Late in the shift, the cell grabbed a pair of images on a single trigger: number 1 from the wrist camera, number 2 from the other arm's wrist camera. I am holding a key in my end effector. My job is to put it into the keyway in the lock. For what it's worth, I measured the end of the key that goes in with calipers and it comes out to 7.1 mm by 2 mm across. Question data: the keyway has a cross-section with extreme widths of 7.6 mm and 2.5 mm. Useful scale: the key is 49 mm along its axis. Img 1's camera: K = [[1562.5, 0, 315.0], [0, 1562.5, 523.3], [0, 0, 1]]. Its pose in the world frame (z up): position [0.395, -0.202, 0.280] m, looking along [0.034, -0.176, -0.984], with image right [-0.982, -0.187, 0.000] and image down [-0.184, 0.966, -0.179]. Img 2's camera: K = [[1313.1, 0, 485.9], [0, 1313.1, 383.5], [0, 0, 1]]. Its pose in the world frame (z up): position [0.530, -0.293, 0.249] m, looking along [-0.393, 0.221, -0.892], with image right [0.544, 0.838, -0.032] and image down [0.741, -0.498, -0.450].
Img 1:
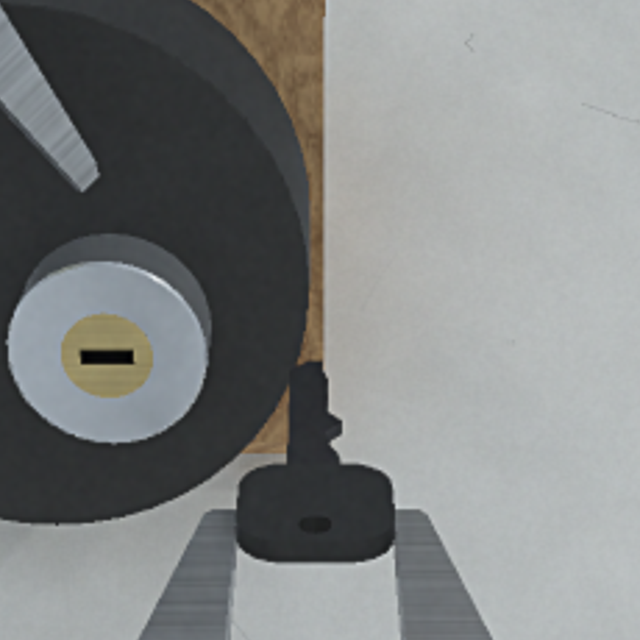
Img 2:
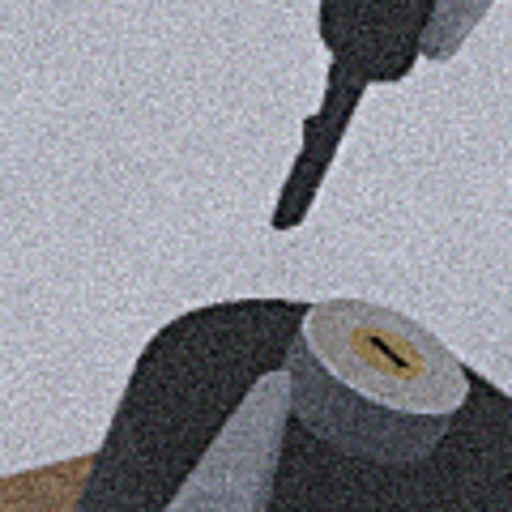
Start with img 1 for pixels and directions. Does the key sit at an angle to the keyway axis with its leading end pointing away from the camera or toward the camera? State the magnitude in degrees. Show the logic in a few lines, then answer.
Leading end at (315, 366)
30 mm back along its center line: (315, 470)
If it were straight, that would be at (315, 470)
The difference has a component of 0.0 px away from the camera
At about 7.11 px/mm, that's 0.0 / 7.11 = 0.0 mm
Its back end leans asin(0.0 / 30) = 0° that way
So: 0 deg
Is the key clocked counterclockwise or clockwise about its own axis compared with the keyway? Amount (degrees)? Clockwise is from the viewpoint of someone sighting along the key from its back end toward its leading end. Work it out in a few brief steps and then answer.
Across its leading end, its midline runs from (307, 366) to (323, 366)
Matched to the keyway, that would run from (307, 366) to (323, 366)
So it's rolled about 0°
So: 0 deg
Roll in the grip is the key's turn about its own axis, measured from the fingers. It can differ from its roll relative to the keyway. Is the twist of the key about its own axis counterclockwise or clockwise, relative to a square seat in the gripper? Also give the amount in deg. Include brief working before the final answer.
Across its leading end, its midline runs from (307, 366) to (323, 366)
Square in the fingers, that would run from (307, 366) to (323, 366)
So it's rolled about 0°
So: 0 deg
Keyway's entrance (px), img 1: (106, 356)
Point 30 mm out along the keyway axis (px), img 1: (79, 457)
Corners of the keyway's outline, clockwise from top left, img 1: (79, 348), (133, 348), (134, 364), (80, 364)
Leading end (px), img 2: (277, 226)
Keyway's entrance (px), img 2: (388, 352)
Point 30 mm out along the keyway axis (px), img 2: (472, 196)
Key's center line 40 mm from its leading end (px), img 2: (376, 10)
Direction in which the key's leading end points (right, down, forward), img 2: [-0.45, 0.75, 0.48]
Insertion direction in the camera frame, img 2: [-0.45, 0.75, 0.48]
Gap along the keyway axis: 2.8 mm
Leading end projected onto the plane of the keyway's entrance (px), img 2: (270, 240)
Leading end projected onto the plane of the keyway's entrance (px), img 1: (315, 358)
